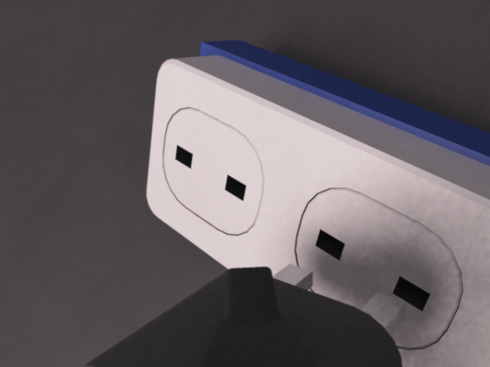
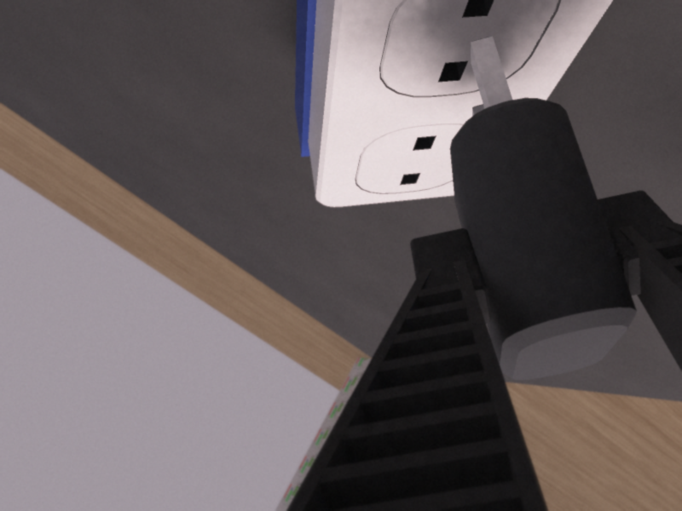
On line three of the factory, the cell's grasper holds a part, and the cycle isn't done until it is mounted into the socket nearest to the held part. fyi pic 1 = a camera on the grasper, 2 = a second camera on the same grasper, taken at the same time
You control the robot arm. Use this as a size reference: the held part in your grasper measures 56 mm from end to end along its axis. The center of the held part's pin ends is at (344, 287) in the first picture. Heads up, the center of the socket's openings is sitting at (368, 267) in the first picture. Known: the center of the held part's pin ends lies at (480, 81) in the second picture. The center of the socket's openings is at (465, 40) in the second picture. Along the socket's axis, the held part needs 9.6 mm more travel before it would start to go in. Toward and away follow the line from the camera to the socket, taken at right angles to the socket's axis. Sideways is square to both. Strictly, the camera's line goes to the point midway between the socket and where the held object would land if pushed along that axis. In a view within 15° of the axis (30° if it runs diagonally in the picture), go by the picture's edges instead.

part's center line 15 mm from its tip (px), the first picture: (308, 321)
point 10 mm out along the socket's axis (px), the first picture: (346, 284)
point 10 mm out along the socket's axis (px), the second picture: (475, 83)
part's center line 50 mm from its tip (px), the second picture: (553, 321)
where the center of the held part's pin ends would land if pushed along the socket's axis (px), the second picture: (471, 41)
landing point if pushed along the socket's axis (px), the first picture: (365, 271)
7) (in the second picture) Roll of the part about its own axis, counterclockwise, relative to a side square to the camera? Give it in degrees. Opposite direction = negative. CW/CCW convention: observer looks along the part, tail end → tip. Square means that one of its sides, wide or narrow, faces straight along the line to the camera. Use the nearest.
-9
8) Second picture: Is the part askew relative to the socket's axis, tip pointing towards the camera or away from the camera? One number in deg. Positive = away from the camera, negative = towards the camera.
+3
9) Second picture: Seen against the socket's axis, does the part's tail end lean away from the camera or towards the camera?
towards
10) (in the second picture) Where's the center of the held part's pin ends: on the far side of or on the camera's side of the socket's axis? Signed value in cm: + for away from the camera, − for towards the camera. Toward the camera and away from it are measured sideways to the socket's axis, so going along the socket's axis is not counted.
+0.1
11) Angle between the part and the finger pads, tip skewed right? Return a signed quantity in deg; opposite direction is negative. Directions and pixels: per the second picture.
-1
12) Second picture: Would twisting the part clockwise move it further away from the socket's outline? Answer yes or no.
No
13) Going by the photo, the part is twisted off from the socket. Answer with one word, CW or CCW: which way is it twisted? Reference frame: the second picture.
CCW
